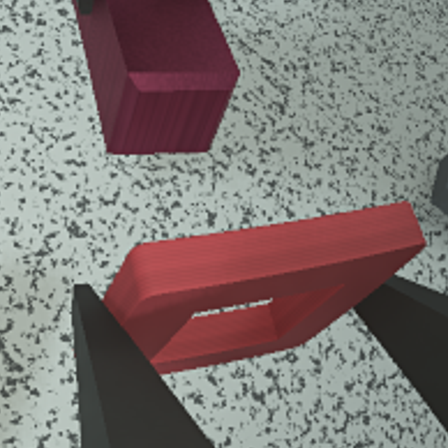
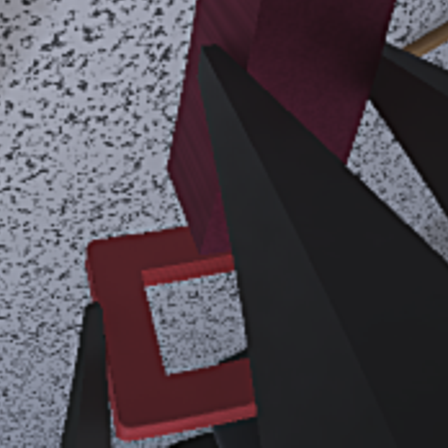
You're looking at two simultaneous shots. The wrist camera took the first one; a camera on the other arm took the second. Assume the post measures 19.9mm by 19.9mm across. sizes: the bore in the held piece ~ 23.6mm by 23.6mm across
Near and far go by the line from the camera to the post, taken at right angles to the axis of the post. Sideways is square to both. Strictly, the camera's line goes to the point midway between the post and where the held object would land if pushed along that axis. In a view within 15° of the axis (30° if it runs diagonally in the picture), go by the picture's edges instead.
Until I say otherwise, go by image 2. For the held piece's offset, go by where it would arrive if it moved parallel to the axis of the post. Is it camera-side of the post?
No.
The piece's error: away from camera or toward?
Away from the camera.
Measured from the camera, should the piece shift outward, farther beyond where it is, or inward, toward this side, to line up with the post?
Inward
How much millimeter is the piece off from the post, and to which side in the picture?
1.5 mm to the right
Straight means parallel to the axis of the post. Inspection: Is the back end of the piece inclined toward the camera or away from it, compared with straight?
The back end is inclined 8° away from the camera.
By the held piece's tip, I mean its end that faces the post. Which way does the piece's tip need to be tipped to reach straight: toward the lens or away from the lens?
Away from the lens, by 8°.
